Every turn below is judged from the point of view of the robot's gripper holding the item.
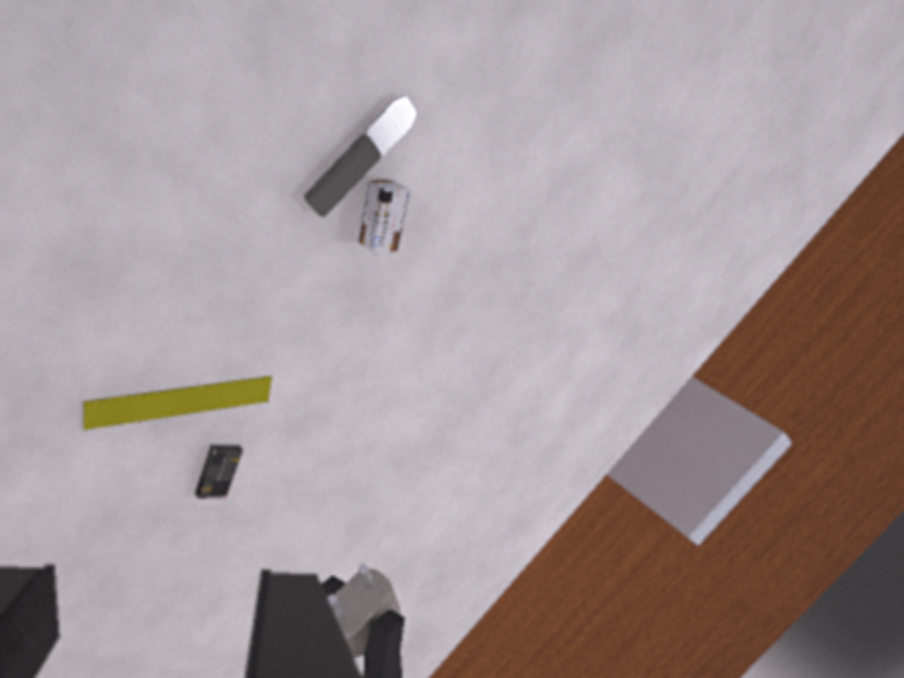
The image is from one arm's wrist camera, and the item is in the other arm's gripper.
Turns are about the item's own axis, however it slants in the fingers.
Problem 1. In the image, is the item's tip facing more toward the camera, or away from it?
toward
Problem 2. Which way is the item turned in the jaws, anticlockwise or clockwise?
anticlockwise
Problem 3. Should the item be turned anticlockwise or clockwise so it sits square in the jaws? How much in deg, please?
clockwise, 9.9°
